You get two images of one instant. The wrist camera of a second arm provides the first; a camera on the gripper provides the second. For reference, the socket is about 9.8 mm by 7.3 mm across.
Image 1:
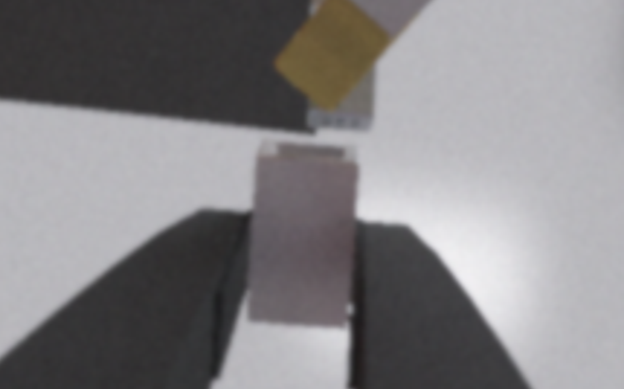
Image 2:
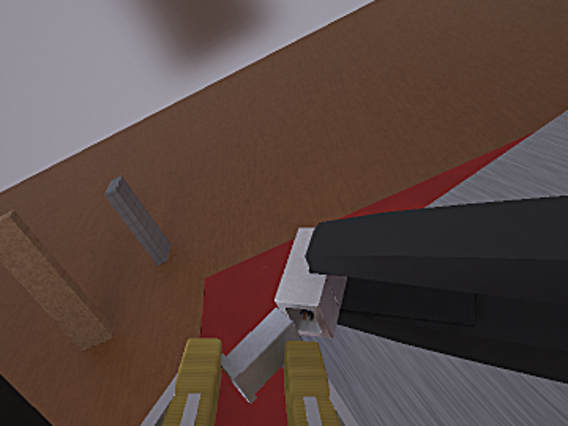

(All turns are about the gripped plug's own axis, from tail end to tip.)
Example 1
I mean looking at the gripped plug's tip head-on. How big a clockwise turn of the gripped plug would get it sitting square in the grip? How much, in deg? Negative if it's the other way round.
-32
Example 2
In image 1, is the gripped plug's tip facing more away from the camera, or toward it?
toward
